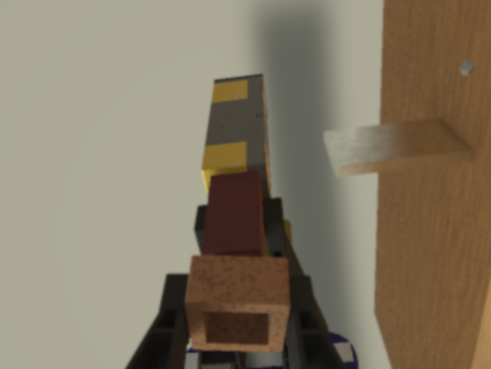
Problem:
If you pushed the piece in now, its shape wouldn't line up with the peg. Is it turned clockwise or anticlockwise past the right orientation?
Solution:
It's turned clockwise past it.
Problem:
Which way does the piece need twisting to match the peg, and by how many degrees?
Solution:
Counterclockwise, 9°
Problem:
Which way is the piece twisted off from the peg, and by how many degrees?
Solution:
Clockwise, 9°
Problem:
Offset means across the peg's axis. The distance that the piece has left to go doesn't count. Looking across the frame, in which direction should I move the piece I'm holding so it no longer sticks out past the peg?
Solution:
To the left.
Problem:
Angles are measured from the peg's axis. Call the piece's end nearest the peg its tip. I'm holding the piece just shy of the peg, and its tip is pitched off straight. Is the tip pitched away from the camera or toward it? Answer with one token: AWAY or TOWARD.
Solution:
TOWARD
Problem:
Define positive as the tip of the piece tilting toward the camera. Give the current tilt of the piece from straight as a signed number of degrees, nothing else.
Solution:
7
